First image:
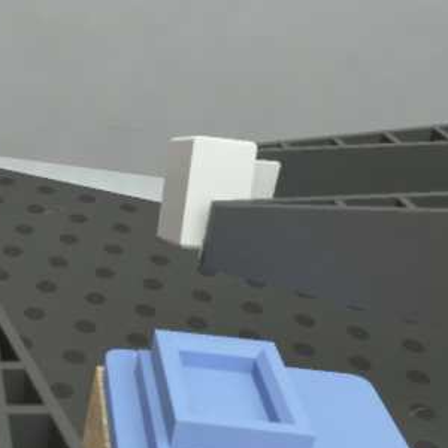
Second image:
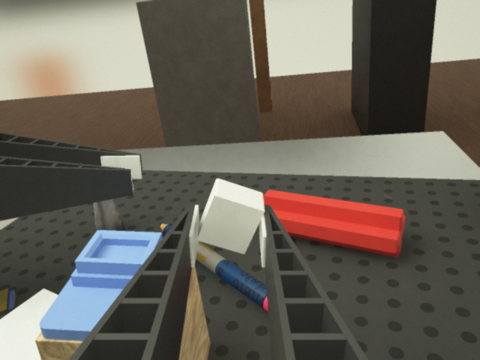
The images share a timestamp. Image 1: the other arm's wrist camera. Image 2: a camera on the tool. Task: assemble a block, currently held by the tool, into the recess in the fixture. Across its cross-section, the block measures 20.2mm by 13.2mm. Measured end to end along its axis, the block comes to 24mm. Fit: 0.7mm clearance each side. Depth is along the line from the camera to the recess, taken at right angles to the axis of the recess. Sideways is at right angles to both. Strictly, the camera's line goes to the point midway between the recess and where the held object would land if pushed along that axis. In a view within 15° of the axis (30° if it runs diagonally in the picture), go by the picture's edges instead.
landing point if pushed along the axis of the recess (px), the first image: (192, 270)
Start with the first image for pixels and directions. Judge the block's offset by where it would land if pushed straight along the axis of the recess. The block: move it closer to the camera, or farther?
Closer
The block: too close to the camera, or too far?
Too far
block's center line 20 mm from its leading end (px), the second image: (237, 200)
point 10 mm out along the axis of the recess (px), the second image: (117, 226)
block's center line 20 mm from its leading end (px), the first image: (209, 156)
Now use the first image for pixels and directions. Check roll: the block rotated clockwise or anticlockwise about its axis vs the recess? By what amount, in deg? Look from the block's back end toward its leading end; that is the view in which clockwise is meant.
anticlockwise, 4°
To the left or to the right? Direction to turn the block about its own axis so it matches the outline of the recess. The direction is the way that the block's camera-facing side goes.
left
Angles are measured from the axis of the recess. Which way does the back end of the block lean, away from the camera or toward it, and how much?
Away from the camera, 20 degrees.
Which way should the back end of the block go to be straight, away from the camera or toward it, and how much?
Toward the camera, 20 degrees.
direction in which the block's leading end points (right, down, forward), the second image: [-0.35, 0.83, 0.44]
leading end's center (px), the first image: (197, 246)
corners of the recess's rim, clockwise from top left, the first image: (179, 342), (256, 351), (284, 418), (197, 408)
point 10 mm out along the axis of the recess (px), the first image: (240, 330)
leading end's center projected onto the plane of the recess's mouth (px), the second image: (221, 250)
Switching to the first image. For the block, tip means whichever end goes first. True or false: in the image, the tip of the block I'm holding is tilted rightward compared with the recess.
True
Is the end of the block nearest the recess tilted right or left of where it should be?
right
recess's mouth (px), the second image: (120, 246)
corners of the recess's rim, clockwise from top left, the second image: (102, 235), (150, 237), (140, 257), (89, 255)
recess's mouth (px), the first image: (228, 378)
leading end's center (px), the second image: (221, 238)
